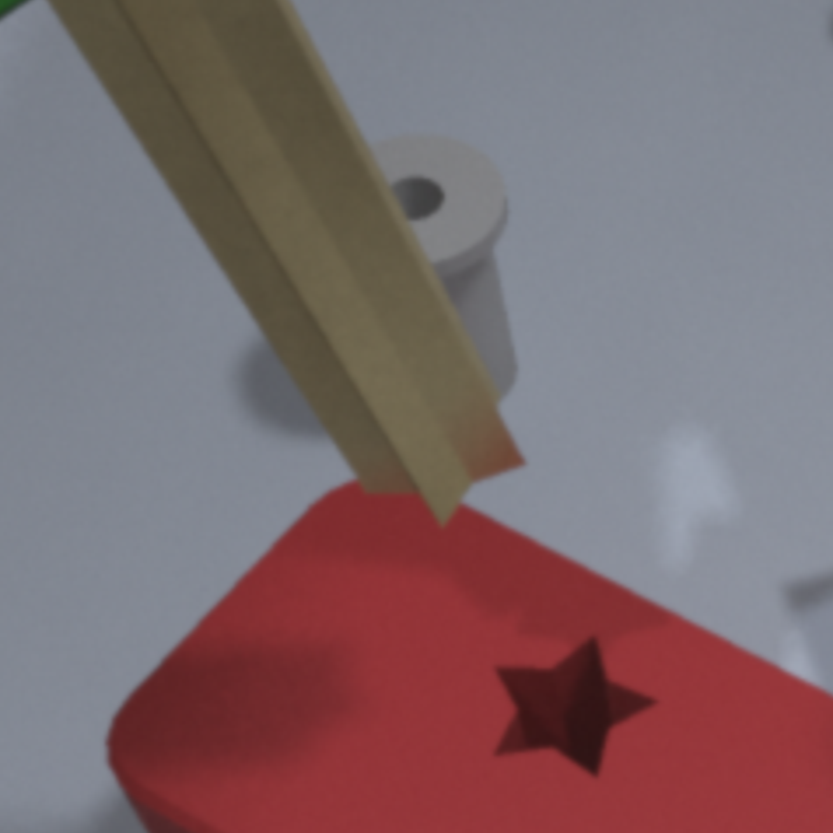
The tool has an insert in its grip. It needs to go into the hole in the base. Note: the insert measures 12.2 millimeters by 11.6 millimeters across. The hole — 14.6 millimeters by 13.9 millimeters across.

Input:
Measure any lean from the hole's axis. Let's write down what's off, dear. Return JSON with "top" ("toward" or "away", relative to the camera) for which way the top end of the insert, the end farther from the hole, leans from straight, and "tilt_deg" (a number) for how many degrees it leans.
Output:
{"top": "away", "tilt_deg": 4}
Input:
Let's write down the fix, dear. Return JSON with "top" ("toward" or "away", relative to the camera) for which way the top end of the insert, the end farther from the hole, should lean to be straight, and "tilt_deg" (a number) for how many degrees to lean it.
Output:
{"top": "toward", "tilt_deg": 4}
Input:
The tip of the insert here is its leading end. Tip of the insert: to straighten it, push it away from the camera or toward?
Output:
Away
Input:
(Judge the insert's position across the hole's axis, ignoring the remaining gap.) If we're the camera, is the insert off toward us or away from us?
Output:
away from us
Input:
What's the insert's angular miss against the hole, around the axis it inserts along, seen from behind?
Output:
20 degrees clockwise
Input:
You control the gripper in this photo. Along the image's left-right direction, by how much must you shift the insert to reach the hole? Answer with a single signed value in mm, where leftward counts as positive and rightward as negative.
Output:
-4.3 mm
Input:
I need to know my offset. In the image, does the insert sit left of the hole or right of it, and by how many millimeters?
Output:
Left of it, 4.3 mm
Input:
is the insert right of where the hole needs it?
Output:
no
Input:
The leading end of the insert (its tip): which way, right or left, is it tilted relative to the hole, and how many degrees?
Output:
Right, 12°
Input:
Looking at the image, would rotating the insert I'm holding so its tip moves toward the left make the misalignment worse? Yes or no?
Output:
No
